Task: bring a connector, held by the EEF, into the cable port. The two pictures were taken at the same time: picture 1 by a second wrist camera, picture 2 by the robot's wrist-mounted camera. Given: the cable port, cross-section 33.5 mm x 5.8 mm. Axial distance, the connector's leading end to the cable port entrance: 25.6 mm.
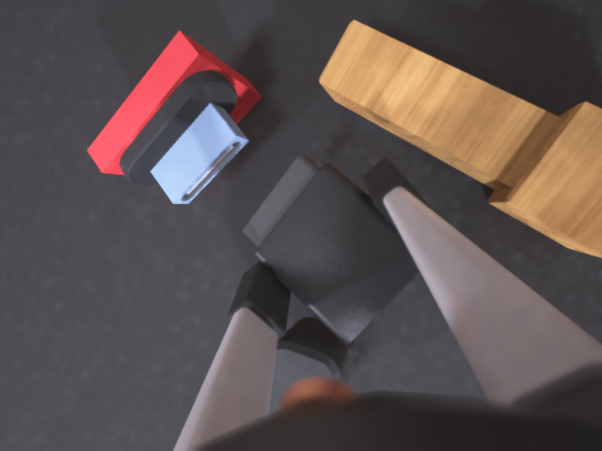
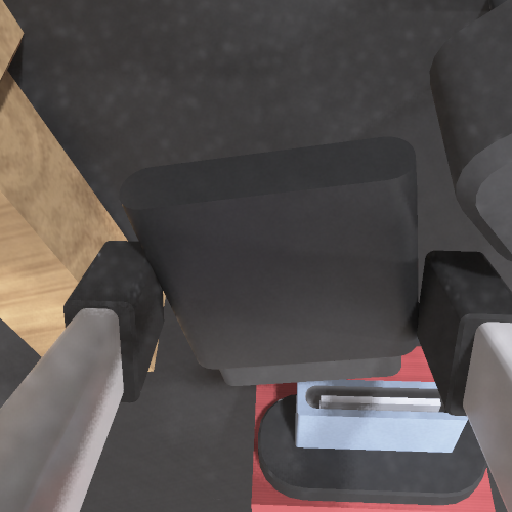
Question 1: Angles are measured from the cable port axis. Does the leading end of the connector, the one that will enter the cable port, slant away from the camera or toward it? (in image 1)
away

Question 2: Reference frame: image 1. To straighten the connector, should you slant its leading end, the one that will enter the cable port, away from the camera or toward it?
toward

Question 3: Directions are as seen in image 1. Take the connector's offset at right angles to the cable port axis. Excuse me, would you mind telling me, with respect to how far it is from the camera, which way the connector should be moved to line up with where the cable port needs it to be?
Farther from the camera

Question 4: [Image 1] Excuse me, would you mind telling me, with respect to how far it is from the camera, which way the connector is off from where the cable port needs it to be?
Too near the camera

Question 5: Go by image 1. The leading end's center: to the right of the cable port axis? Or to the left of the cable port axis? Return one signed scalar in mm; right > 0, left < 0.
12.6

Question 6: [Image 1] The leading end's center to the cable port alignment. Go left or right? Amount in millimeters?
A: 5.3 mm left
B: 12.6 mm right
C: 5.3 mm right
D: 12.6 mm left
D

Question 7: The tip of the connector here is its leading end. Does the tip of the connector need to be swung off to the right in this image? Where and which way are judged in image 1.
Yes.
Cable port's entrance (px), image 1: (210, 172)
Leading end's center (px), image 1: (272, 194)
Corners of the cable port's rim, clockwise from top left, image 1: (235, 140), (243, 143), (188, 200), (178, 200)
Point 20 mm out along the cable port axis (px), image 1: (241, 213)
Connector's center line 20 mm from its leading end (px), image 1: (317, 234)
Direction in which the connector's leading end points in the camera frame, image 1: [-0.72, -0.66, 0.22]
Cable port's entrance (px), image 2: (380, 398)
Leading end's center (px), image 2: (310, 369)
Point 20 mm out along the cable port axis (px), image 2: (393, 349)
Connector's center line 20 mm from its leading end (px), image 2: (294, 305)
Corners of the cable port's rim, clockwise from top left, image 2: (306, 385), (454, 389), (458, 412), (306, 408)
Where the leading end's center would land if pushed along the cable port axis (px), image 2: (304, 432)
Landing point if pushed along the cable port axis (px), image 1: (227, 136)

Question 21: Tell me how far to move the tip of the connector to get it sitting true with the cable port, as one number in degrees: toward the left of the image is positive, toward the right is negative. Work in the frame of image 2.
10°
